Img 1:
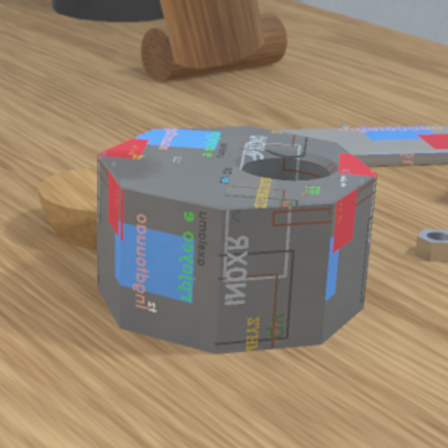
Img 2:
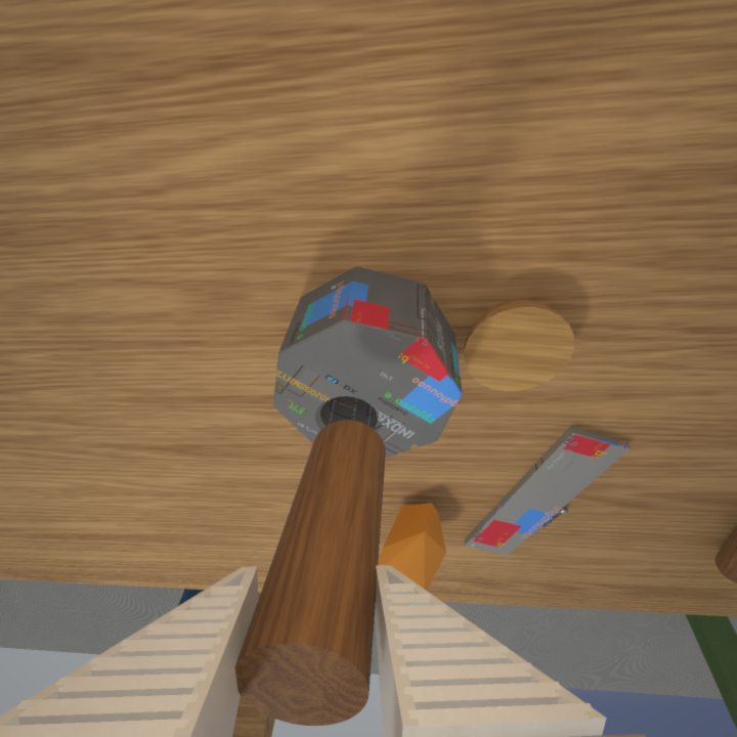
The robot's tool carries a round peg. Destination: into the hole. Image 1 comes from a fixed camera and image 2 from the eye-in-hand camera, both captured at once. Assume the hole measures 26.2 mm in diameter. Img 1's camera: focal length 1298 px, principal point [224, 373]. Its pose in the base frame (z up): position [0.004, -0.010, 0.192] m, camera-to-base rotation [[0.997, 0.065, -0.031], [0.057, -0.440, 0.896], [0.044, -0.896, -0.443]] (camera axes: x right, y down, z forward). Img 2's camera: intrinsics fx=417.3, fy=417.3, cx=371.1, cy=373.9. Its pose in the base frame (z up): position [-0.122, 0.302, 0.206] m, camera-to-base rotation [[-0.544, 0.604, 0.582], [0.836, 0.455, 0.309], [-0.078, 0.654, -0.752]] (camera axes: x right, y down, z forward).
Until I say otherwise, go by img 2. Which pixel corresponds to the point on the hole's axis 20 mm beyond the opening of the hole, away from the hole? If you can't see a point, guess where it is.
[342, 456]
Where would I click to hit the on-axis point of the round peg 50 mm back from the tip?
[324, 570]
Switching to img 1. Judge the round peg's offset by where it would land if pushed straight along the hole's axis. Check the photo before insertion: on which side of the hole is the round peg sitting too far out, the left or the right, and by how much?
The left, 21.0 mm
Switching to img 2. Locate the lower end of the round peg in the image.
[349, 451]
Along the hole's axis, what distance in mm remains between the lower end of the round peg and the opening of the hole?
34.4 mm
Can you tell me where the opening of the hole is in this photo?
[348, 420]
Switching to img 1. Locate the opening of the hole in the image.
[286, 164]
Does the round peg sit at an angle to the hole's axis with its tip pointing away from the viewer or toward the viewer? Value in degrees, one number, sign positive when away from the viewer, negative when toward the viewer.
9
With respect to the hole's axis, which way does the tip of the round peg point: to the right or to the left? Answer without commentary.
Right
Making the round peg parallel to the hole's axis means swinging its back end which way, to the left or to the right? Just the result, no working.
Right
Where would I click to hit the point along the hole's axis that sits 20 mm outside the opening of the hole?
[290, 97]
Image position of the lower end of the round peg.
[219, 48]
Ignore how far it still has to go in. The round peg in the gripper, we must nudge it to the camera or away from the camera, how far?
Away from the camera, 6.9 mm.
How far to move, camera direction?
6.9 mm away from the camera.
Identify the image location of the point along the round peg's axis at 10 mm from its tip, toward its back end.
[211, 13]
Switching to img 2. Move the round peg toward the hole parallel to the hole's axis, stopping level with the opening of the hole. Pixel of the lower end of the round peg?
[359, 385]
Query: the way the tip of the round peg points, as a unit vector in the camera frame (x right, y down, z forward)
[0.07, -0.41, 0.91]
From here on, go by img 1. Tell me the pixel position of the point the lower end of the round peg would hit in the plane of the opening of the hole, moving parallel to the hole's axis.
[214, 167]
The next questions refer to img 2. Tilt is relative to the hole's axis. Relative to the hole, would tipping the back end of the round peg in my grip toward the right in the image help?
Yes
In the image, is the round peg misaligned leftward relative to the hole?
No
